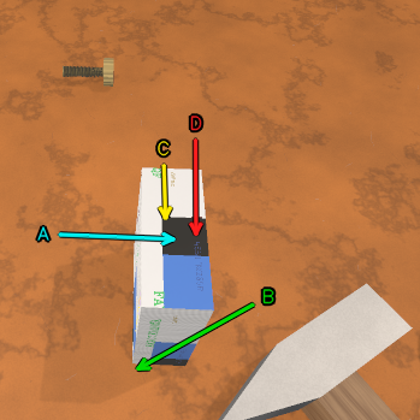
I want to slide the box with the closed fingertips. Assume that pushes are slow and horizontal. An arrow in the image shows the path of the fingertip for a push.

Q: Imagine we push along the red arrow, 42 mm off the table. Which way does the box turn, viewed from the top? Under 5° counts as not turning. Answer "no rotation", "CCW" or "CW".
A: CW
